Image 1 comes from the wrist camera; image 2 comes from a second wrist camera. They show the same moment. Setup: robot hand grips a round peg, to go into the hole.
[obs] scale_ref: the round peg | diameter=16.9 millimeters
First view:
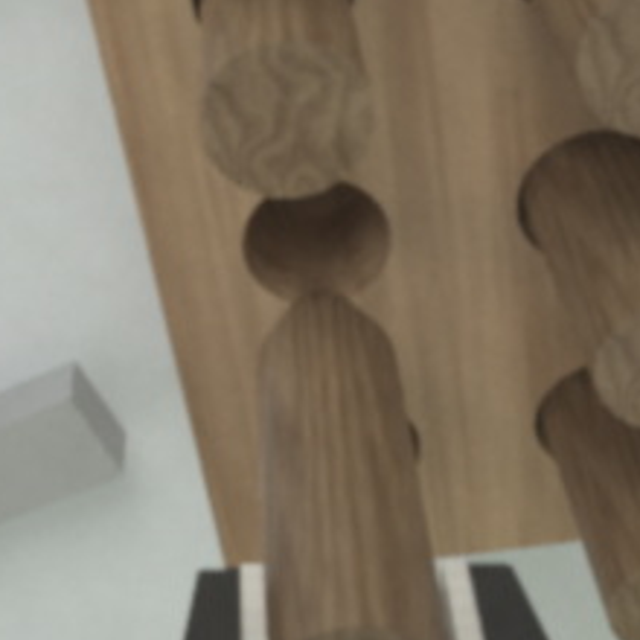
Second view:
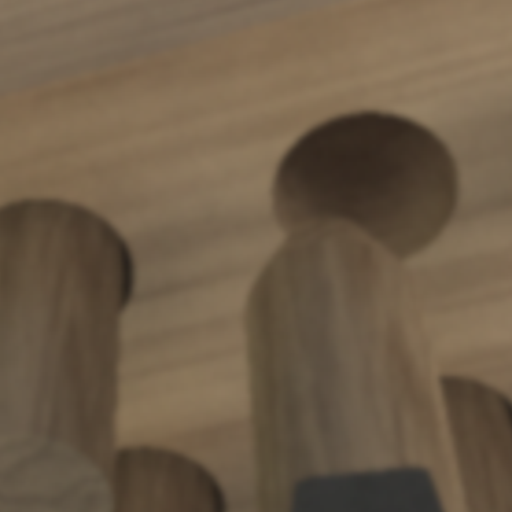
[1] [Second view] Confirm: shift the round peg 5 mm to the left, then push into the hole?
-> No. That move goes the wrong way. Move the round peg 5 mm to the right. Then push it straight in.
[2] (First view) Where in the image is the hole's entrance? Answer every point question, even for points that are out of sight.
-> (316,243)
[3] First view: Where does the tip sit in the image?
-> (321,318)
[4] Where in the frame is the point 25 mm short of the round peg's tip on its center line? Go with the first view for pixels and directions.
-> (334,442)
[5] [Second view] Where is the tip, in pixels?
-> (325,253)
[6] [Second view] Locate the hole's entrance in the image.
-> (365,192)
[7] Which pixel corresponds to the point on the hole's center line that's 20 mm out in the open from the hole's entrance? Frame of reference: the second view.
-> (385,303)
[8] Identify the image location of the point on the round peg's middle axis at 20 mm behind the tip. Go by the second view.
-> (341,376)
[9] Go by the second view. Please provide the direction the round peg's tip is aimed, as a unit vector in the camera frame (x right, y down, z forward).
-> [0.03, -0.53, 0.85]
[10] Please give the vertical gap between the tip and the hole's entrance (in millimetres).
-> 10 mm
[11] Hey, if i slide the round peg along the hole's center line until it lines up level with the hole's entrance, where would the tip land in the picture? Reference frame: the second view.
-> (317,197)
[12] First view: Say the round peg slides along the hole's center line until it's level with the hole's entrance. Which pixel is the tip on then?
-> (315,275)
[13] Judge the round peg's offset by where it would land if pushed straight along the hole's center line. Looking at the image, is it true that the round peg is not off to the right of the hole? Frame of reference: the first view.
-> Yes
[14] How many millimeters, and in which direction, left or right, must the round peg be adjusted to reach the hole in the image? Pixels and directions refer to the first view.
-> 1 mm, right
